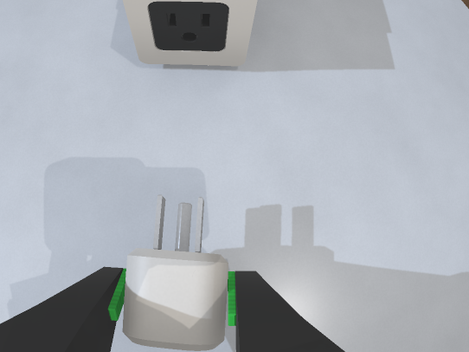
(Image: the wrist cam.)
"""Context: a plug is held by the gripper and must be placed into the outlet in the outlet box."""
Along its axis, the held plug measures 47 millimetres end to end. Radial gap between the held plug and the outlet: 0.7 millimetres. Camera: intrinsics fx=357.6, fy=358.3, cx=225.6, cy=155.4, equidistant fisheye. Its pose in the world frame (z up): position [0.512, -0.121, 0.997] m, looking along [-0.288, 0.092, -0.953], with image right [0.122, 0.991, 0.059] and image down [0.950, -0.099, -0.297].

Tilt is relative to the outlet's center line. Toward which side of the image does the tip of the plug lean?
Right
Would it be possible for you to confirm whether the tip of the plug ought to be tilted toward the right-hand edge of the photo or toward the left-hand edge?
It ought to be tilted toward the left-hand edge.
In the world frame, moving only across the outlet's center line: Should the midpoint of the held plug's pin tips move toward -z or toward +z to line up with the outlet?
+z
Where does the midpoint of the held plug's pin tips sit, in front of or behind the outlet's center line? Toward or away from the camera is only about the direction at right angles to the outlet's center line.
behind
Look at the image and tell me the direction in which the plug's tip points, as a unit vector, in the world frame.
[-0.98, 0.17, 0.00]
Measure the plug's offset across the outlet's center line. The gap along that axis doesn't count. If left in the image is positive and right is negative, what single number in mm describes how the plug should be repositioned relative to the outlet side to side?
+1.5 mm
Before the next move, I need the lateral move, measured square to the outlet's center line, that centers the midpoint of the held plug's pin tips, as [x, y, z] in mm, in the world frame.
[-0.2, -1.2, 4.8]
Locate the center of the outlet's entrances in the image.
(189, 28)
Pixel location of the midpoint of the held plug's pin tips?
(183, 200)
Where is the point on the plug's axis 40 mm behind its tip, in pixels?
(175, 321)
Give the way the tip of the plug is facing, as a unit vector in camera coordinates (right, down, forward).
[0.05, -0.95, 0.30]
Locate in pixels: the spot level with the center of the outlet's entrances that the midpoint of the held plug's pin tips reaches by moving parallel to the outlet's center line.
(192, 36)
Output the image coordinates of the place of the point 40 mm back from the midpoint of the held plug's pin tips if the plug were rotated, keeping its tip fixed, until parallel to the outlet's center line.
(180, 322)
